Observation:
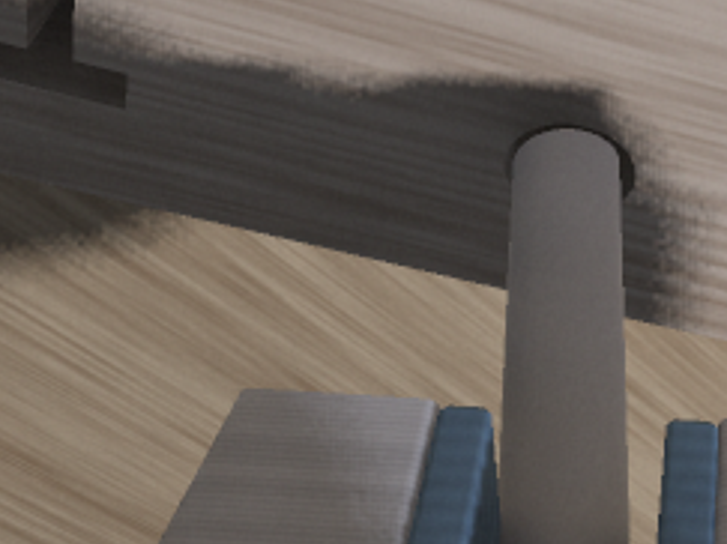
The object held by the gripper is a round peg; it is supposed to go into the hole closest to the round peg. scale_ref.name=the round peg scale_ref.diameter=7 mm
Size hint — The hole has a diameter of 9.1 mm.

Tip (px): (566, 156)
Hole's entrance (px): (570, 171)
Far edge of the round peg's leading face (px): (562, 182)
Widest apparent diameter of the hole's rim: 132 px
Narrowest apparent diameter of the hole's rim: 90 px
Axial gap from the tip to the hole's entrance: 1.8 mm
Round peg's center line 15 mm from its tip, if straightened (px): (534, 341)
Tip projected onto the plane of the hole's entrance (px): (570, 137)
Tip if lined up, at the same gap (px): (566, 190)

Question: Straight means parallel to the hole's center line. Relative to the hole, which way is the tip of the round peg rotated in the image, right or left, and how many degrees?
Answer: Left, 7.1 degrees

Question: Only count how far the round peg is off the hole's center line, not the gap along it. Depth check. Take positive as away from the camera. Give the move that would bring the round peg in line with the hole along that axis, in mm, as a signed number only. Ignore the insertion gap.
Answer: +3.3

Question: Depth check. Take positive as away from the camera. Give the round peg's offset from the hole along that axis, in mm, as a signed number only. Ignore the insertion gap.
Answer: -3.3

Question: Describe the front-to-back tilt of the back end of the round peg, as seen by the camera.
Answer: Leaning away from the camera
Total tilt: 7.4 degrees
